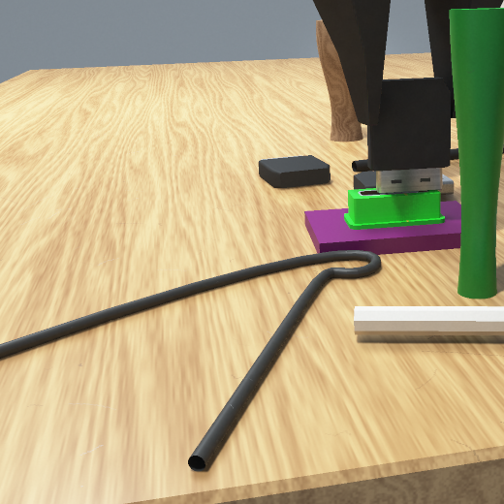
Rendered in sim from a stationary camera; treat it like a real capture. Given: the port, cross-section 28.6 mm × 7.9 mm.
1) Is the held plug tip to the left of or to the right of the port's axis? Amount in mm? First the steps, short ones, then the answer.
Bottom at x=409, y=190, port at x=393, y=191
Gap along the axis ≈ 0.4 mm
Pushed straight in, it lands at x=409, y=191
Its miss has a component of 15.6 px to the right
Scale that way ≈ 2.34 px/mm
Offset = 15.6 / 2.34 = 6.7 mm
Answer: Right, 6.7 mm
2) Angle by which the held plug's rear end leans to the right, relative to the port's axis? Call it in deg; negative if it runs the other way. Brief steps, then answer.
Bottom at x=409, y=190
30 mm back along its center line: x=408, y=119
If it were straight, that would be at x=408, y=119
The difference has a component of 0.4 px to the left
At about 2.4 px/mm, that's 0.4 / 2.4 = 0.2 mm
Its rear end leans asin(0.2 / 30) = 0° that way
Answer: 0
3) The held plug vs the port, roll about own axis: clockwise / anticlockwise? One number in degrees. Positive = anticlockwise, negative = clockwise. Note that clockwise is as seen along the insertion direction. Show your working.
Across its bottom, its midline runs from x=377, y=191 to x=441, y=188
Matched to the port, that would run from x=377, y=192 to x=440, y=187
So it's rolled about 2° clockwise
Answer: -2
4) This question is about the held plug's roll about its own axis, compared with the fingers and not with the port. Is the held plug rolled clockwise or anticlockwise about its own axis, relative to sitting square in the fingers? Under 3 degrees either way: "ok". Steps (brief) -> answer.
Across its bottom, its midline runs from x=377, y=191 to x=441, y=188
Square in the fingers, that would run from x=380, y=193 to x=437, y=186
So it's rolled about 17° clockwise
Answer: Clockwise
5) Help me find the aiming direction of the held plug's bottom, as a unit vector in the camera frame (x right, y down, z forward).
[0.03, 0.96, 0.28]
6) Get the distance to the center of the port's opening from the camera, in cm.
33.3 cm
